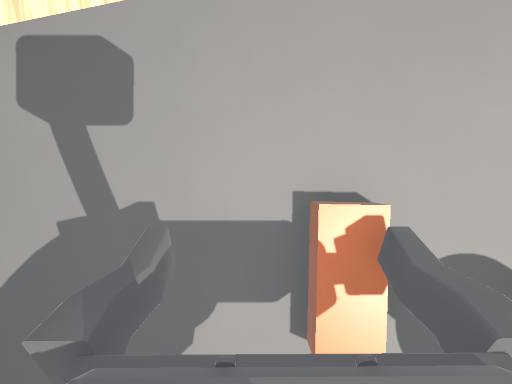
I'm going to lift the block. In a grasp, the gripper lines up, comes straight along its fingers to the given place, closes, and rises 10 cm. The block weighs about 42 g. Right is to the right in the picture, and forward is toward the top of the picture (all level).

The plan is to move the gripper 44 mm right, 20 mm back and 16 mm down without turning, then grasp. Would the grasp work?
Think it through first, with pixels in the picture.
Open fingertips: (270, 278) and (454, 277)
Their height above the table: 10 mm
Way in: clear.
The fingers overlap it by 16 mm from their tips.
Width at the pads: 33 mm
Once gripped, the pads press on it head-on.
Weight: about 42 g
Center of mass: (345, 277)
The pads can hold that.
Answer: Yes

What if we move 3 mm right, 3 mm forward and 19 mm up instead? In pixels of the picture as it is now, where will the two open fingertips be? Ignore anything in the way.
(163, 250) and (415, 249)

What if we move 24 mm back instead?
(172, 299) and (381, 297)

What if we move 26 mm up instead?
(149, 262) and (417, 260)
